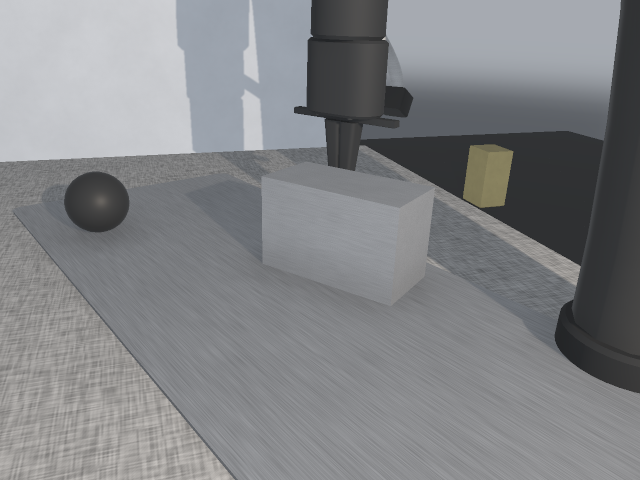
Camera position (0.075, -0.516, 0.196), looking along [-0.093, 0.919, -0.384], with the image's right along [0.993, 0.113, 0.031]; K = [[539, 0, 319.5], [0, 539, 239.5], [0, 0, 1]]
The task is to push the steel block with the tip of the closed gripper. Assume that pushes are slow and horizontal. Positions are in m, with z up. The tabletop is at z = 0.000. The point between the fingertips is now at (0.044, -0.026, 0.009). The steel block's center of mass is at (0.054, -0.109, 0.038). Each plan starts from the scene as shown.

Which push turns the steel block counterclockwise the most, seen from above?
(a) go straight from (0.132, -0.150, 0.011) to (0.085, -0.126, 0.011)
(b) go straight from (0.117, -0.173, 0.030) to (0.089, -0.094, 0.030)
(b)

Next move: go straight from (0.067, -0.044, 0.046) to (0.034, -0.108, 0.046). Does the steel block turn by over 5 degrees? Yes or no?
Yes
